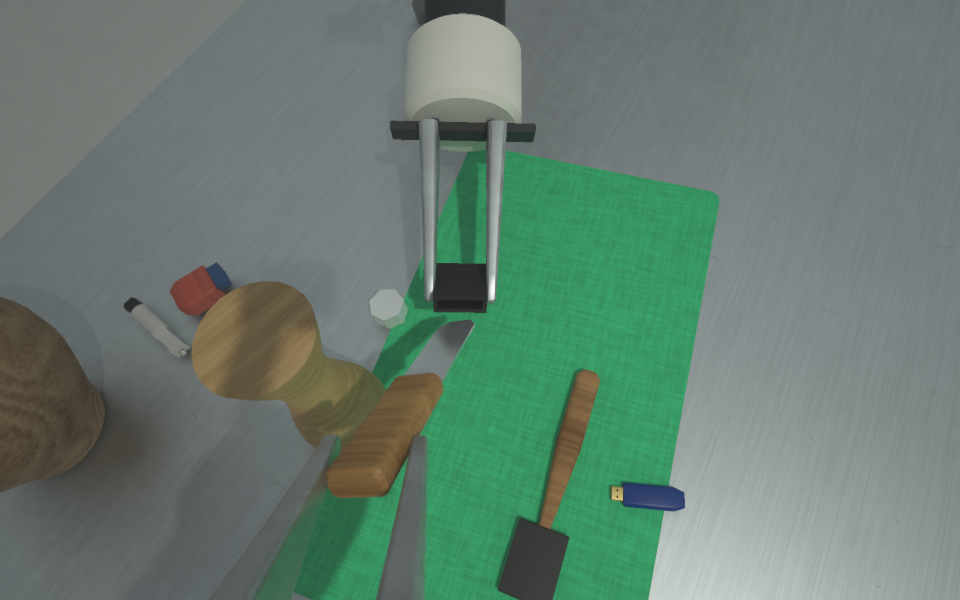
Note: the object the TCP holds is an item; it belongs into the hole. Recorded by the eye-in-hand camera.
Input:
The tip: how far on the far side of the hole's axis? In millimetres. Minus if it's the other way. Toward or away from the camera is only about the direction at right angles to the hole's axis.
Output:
9.4

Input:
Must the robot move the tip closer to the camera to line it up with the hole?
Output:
yes

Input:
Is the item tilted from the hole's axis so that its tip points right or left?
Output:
right

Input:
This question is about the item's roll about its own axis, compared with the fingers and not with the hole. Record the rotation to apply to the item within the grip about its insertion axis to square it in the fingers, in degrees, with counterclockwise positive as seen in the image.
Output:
-14°

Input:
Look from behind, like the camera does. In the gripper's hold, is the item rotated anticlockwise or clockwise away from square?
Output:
It's rotated anticlockwise by 14 degrees.

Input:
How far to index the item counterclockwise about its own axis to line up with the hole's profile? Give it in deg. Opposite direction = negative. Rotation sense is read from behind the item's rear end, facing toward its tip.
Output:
-14

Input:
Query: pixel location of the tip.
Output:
(459, 321)

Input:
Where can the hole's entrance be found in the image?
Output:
(460, 304)

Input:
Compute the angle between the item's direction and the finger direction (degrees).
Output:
14

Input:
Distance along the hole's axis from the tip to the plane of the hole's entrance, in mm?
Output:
2.3 mm

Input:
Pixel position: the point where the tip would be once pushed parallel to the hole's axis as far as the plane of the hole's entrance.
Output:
(459, 319)
